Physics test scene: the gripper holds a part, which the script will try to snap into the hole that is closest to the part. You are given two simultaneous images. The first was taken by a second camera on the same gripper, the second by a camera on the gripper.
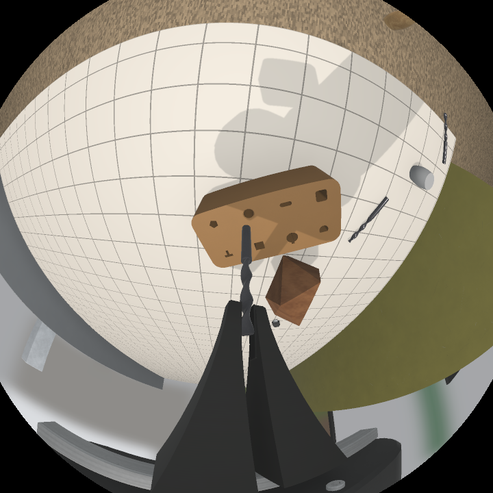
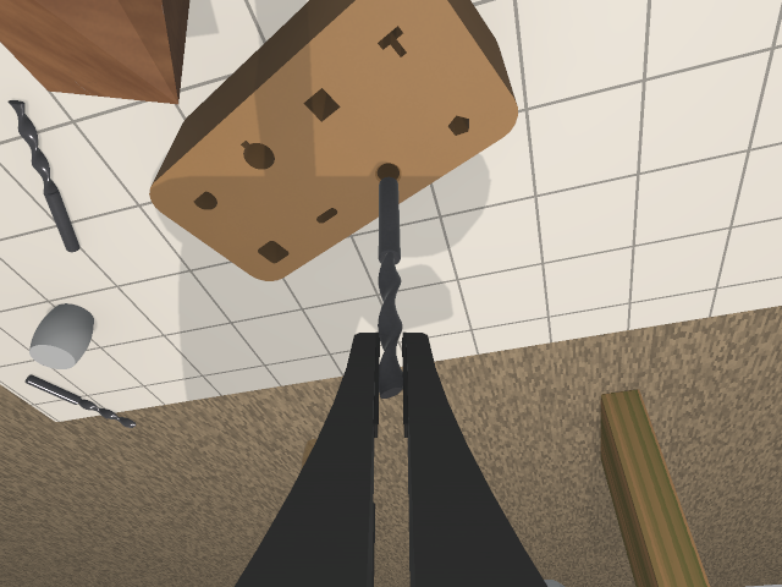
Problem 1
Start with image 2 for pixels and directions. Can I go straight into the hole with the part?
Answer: No. Shift the part 0.004 m further from the camera. Then guide it straight in.

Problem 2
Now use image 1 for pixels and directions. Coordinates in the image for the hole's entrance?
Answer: x=248, y=214

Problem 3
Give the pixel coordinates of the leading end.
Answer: x=246, y=228

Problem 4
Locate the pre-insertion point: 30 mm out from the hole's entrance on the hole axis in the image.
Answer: x=250, y=240

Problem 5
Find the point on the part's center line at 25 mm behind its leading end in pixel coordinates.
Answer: x=246, y=253

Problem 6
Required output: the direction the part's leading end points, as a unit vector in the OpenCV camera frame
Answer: [0.00, -0.62, 0.79]

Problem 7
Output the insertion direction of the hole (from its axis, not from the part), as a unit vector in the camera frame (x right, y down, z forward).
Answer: [-0.01, -0.62, 0.78]

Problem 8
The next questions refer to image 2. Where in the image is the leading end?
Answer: x=388, y=183

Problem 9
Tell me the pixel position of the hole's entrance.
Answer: x=388, y=174

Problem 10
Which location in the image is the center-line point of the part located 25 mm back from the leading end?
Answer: x=389, y=243

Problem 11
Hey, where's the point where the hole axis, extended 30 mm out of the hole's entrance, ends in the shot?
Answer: x=387, y=240

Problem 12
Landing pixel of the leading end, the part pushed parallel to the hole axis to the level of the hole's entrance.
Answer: x=388, y=161

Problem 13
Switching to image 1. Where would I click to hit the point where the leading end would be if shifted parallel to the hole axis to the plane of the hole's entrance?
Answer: x=246, y=219

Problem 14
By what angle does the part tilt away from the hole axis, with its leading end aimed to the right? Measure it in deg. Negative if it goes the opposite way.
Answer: 0.6
